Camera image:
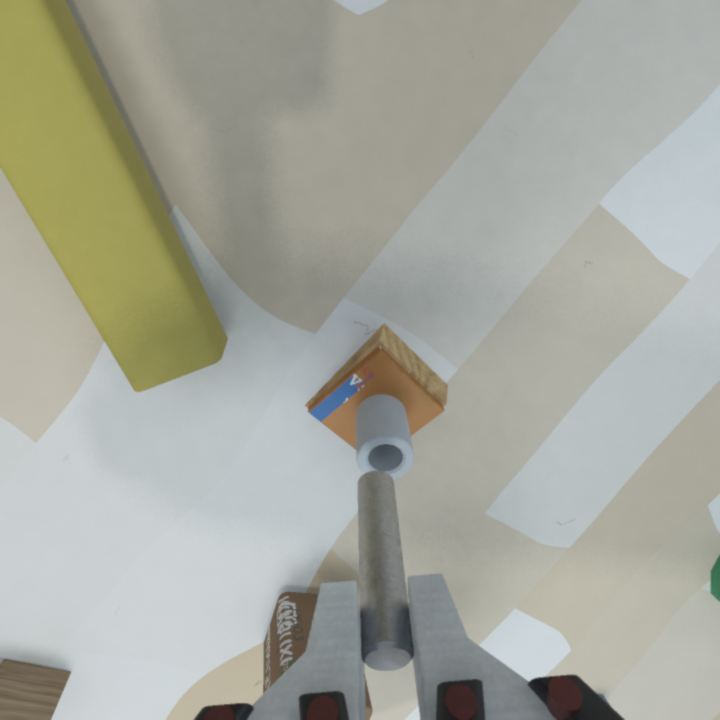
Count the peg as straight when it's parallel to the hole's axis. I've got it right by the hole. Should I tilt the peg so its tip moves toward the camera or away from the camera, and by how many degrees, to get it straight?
Tip away from the camera, 2°

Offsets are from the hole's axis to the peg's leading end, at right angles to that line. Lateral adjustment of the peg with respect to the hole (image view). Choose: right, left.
Right

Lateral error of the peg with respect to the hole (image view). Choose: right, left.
Left

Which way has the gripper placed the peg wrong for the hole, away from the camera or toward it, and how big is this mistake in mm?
Toward the camera, 4.3 mm.

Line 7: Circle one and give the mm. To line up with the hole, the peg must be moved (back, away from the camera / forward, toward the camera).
Back, away from the camera, 4.3 mm

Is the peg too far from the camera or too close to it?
Too close to the camera, by 4.3 mm.
